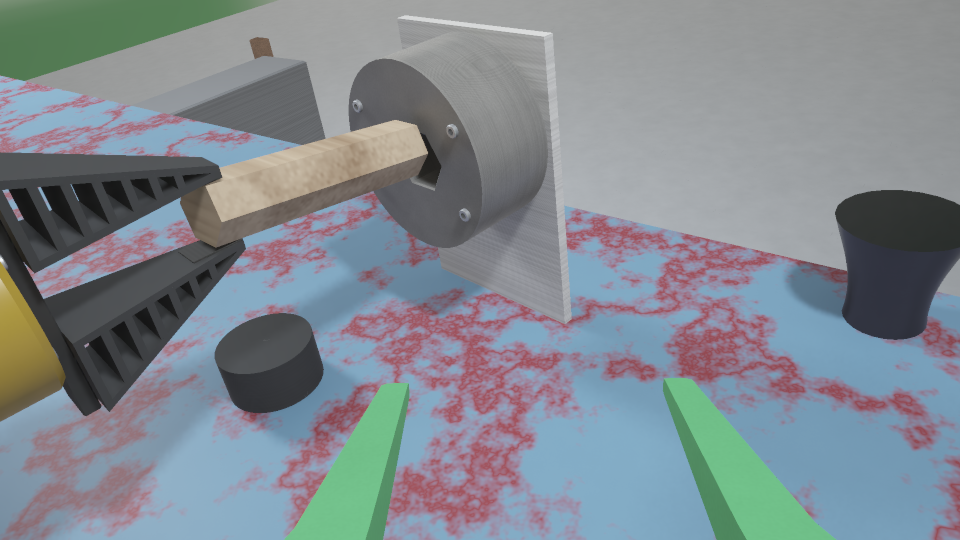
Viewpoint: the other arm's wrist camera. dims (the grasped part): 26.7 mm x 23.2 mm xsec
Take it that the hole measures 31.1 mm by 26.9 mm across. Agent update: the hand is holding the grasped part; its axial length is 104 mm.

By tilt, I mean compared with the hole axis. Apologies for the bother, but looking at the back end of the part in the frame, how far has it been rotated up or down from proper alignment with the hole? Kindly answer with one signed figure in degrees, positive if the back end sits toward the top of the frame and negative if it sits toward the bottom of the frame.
+6°

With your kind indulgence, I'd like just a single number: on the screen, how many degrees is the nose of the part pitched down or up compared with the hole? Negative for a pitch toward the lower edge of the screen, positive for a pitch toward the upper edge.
-6°

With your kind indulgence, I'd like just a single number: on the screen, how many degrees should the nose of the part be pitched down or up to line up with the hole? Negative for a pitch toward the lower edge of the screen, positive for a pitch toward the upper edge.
+6°

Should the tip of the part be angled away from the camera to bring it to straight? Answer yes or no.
no

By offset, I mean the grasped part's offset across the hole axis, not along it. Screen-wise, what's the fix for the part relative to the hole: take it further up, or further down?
Take it further down on the screen.

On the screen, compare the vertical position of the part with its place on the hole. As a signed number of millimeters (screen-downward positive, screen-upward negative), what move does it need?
+7.2 mm

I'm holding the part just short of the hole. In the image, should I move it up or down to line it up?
down

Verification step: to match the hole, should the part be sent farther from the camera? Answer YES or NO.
YES

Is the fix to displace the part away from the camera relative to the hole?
Yes

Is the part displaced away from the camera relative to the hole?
No
